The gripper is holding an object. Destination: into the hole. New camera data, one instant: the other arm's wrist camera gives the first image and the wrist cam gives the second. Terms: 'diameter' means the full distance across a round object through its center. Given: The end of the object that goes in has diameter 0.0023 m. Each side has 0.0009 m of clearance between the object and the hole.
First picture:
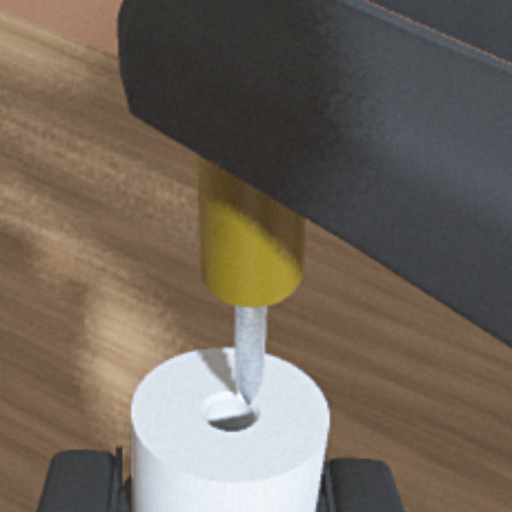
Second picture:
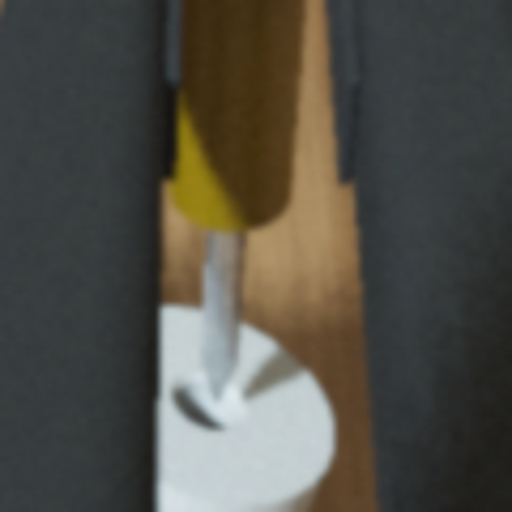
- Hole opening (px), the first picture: (230, 411)
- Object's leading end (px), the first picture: (248, 403)
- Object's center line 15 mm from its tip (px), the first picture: (251, 292)
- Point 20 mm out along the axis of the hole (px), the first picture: (245, 207)
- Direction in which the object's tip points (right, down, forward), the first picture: [0.03, 0.48, 0.88]
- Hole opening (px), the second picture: (208, 401)
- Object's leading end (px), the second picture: (217, 401)
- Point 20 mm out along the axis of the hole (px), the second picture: (307, 157)
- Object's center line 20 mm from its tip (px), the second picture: (231, 162)
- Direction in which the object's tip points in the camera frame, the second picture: [-0.03, 0.84, 0.55]
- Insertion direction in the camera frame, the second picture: [-0.29, 0.85, 0.45]
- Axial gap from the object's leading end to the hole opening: 1.6 mm
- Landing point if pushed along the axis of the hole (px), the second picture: (209, 420)
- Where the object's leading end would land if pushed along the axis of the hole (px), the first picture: (247, 418)

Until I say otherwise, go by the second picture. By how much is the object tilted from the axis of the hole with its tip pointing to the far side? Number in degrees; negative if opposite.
10

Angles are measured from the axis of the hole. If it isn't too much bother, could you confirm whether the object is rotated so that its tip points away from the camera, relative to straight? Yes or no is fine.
Yes

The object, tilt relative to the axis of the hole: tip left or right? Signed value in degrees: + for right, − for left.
13

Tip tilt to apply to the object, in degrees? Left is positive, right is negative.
+13°

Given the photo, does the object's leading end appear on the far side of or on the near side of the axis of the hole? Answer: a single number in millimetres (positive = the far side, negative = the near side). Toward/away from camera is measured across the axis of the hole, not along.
-1.6

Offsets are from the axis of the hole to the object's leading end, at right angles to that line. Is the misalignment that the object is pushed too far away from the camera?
No

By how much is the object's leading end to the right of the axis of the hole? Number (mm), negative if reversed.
0.5
